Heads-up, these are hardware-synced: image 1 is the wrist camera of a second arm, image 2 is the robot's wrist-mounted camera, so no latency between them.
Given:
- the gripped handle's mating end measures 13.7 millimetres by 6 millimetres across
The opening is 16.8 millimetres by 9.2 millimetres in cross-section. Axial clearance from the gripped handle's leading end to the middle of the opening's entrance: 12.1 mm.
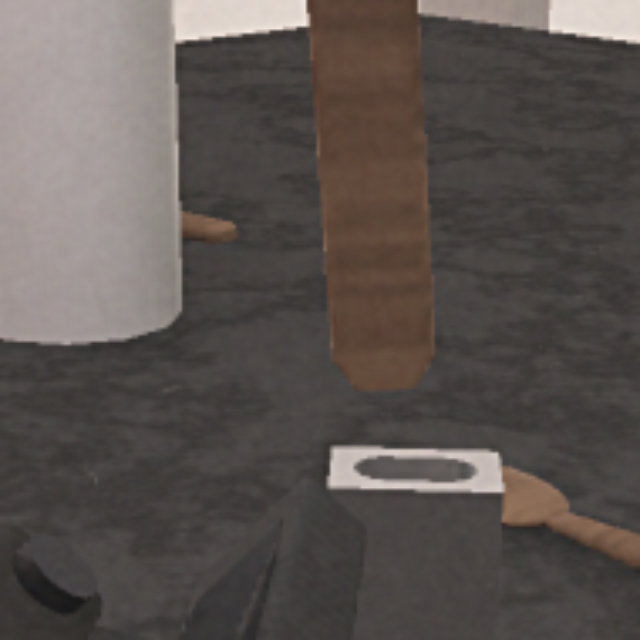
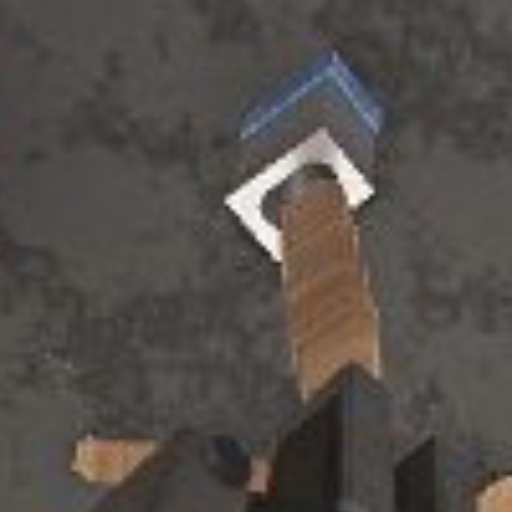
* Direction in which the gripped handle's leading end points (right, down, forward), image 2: [-0.09, -0.48, 0.87]
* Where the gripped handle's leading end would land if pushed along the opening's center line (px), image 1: [383, 472]
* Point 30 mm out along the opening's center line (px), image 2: [289, 257]
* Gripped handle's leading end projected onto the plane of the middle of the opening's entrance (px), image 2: [313, 176]
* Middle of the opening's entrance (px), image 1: [415, 469]
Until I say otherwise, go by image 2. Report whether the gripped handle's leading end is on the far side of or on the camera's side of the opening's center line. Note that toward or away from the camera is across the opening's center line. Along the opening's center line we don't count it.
Camera's side
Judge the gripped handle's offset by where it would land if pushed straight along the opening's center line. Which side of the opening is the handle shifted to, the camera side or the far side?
The camera side, 4 mm.
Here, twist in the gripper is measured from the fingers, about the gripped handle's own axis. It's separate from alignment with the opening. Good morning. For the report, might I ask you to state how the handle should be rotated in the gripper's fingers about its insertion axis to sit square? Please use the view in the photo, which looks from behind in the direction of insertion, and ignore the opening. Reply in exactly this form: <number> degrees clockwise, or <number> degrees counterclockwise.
10 degrees counterclockwise
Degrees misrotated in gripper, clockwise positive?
+10°
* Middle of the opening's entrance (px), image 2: [299, 196]
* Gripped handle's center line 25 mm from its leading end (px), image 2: [319, 253]
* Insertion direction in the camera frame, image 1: [-0.04, 0.90, 0.44]
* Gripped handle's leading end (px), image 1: [385, 386]
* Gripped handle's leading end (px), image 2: [309, 198]
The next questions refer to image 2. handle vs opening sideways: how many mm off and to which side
2 mm, right
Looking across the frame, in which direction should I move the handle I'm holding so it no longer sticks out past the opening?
To the left.
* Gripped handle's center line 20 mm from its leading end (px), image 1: [376, 233]
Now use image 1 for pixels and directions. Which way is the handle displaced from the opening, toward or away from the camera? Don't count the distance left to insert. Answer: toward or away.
toward
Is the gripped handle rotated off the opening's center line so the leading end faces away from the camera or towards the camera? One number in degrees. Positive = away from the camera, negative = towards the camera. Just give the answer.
-4
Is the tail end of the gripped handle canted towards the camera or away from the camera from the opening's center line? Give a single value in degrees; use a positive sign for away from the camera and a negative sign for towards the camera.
4
